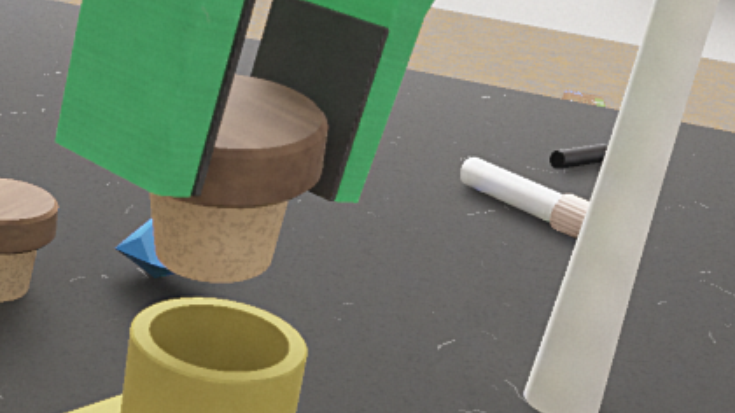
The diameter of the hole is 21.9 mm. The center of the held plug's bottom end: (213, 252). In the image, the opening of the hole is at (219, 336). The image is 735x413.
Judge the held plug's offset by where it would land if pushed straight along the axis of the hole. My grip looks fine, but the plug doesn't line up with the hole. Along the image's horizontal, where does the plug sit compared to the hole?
To the left of it.
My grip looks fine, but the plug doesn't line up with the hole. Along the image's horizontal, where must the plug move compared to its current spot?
To the right of it.
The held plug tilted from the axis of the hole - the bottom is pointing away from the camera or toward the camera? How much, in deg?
7 deg away
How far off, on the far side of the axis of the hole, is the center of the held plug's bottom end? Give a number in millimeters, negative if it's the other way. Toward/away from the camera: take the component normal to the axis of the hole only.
8.6
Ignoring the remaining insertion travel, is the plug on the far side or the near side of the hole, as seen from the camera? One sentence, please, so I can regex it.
It is on the far side.
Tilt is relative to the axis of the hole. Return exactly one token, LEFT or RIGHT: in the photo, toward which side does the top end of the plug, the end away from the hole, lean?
LEFT
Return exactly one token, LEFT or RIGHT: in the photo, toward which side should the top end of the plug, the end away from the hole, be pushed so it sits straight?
RIGHT
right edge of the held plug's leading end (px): (271, 258)
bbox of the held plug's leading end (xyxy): [155, 224, 271, 282]
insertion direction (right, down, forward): [-0.14, 0.90, 0.42]
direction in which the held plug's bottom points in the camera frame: [-0.08, 0.85, 0.52]
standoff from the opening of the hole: 10.1 mm
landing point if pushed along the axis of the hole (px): (204, 309)
